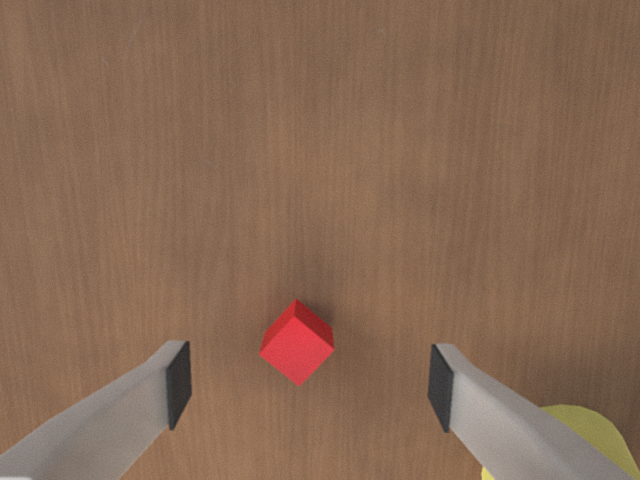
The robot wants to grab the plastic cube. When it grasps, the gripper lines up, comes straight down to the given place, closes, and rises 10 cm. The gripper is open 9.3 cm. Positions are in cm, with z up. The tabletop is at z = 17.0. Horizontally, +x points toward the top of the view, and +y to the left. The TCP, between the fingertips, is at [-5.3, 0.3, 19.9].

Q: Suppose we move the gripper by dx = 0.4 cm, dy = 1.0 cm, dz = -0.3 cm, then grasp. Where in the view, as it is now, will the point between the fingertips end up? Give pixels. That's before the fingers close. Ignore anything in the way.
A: [286, 357]

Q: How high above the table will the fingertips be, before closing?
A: 2.7 cm

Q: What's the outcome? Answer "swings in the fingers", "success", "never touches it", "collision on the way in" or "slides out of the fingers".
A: never touches it
